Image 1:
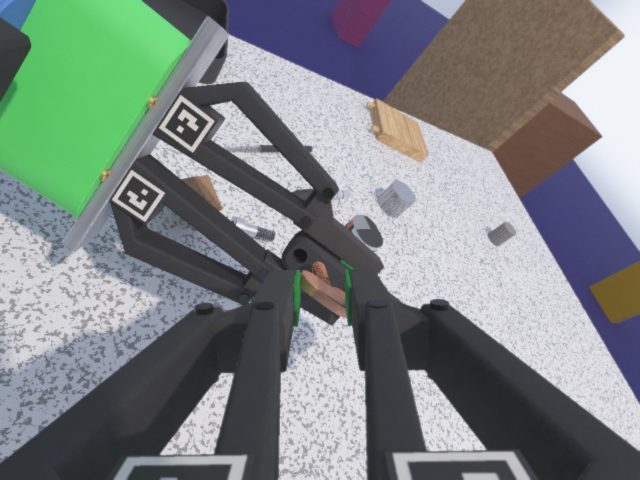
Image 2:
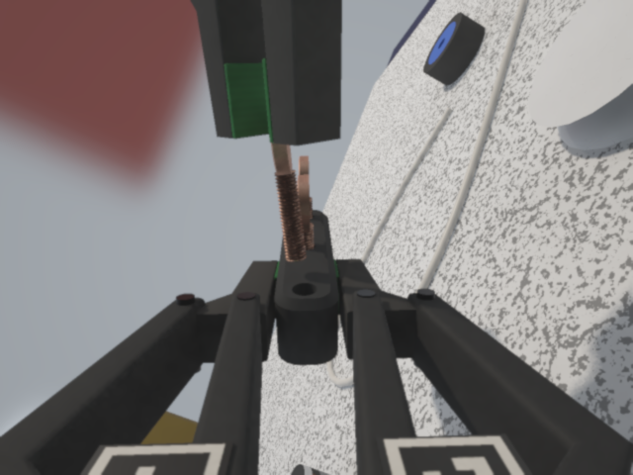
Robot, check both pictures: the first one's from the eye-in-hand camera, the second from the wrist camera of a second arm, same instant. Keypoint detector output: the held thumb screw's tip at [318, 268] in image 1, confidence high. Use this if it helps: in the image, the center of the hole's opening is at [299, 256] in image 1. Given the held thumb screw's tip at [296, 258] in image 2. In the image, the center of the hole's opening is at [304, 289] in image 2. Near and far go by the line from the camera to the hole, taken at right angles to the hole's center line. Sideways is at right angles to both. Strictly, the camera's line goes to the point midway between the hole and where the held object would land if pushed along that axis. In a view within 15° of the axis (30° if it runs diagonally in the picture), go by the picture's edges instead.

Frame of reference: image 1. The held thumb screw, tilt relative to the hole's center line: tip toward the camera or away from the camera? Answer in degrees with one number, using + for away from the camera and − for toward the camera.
3.1

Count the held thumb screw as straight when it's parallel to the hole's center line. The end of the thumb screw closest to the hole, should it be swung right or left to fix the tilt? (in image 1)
It should be swung right.

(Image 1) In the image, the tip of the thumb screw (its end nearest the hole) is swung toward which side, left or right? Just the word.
left
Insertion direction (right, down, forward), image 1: [0.07, -0.23, 0.97]
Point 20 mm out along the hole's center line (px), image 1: [293, 269]
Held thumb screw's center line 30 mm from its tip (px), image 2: [282, 150]

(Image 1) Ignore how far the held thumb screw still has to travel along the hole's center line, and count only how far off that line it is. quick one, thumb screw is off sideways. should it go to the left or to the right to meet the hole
to the left

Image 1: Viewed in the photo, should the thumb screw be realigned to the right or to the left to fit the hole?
Left
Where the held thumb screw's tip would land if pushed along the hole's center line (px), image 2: [296, 273]
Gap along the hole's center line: 5 mm
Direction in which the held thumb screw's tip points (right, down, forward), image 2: [0.11, 0.95, 0.30]
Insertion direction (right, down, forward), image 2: [0.01, 0.91, 0.41]
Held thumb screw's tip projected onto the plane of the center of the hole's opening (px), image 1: [318, 265]
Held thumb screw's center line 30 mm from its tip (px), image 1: [324, 291]

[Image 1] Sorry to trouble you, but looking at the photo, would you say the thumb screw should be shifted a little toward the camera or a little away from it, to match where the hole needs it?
toward

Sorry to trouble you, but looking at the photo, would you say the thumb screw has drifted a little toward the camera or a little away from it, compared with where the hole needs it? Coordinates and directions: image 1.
away
